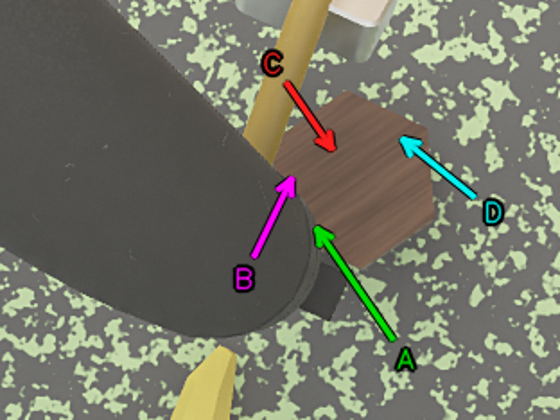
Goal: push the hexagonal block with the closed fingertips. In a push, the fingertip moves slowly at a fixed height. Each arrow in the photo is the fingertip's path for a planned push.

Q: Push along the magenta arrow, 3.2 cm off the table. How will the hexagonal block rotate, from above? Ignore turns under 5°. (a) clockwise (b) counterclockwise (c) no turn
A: a
